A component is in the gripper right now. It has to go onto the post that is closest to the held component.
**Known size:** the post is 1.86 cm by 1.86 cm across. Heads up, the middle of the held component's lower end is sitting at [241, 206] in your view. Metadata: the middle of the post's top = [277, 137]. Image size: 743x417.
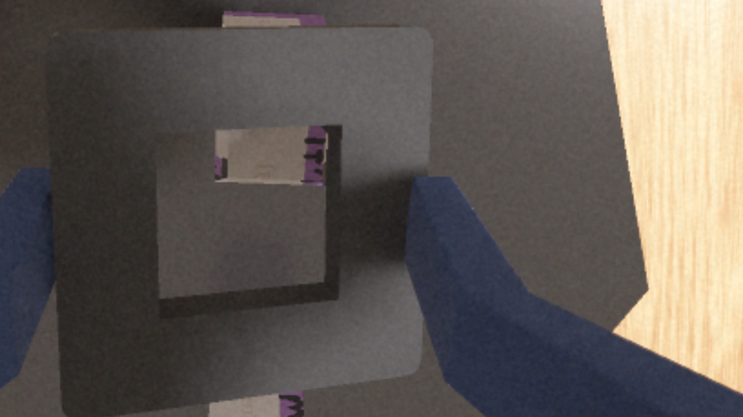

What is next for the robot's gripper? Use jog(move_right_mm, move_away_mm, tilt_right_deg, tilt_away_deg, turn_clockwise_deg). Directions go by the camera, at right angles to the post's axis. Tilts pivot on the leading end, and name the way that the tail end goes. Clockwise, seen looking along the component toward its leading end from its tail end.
jog(5.3, -1.1, -13, 15, 1)
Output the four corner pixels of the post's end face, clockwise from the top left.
[230, 90], [330, 94], [321, 181], [227, 177]
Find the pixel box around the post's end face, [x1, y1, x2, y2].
[227, 90, 330, 181]
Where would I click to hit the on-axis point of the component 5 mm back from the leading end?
[250, 219]
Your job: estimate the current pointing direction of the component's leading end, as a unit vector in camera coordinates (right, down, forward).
[-0.23, -0.15, 0.96]
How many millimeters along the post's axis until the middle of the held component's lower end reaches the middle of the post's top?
17.0 mm
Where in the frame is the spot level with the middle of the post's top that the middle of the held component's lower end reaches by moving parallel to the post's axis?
[242, 144]
